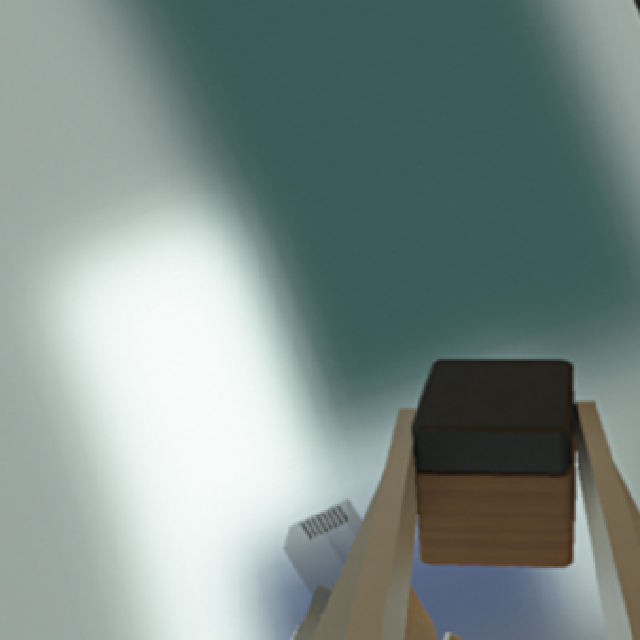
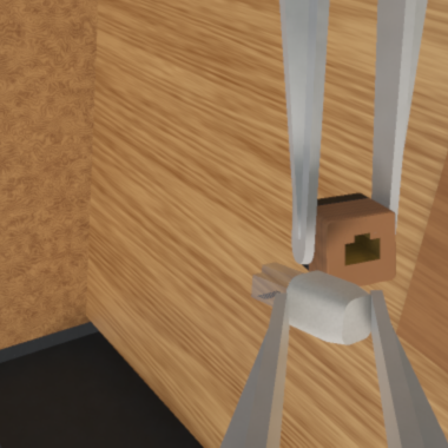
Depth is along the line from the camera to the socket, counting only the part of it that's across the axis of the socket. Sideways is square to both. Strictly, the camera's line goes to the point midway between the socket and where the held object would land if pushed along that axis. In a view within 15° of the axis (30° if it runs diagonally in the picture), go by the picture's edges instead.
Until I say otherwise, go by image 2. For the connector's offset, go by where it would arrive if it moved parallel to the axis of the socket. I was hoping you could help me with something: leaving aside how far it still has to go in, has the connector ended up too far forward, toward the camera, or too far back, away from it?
forward

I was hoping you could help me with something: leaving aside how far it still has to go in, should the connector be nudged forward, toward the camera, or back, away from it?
back

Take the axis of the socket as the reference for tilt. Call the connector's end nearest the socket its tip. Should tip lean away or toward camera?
away

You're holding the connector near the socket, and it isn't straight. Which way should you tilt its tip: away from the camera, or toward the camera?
away

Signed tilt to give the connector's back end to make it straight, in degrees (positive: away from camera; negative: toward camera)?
-17°

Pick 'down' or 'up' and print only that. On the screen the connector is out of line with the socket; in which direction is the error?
down

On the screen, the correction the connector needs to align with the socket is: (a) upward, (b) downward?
(a) upward

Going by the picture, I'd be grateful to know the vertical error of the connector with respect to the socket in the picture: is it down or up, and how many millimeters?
Down, 25.6 mm

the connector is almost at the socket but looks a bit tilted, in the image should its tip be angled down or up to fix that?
its tip should be angled up.

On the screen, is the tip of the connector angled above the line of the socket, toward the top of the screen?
No

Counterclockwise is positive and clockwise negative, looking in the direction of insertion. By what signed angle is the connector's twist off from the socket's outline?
-8°

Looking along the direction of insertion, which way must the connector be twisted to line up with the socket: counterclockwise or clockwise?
counterclockwise
